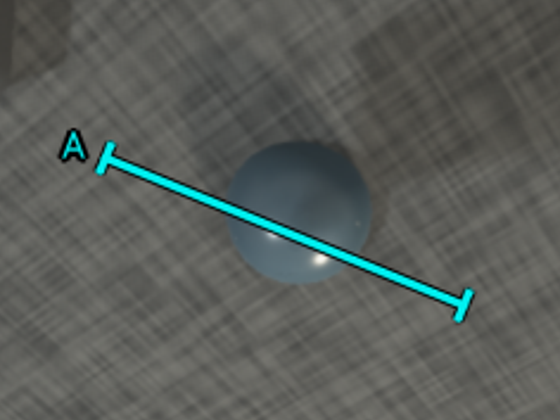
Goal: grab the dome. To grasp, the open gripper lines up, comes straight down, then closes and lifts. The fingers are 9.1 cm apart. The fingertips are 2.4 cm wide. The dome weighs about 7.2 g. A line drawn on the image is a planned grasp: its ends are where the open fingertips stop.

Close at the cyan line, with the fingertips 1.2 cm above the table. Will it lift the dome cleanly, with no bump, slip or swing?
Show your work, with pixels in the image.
Open fingertips: [105, 158] and [463, 305]
Way in: clear.
The fingers overlap it by 0.6 cm from their tips.
They meet a corner or a slope.
That's too steep for friction to hold.
Answer: No
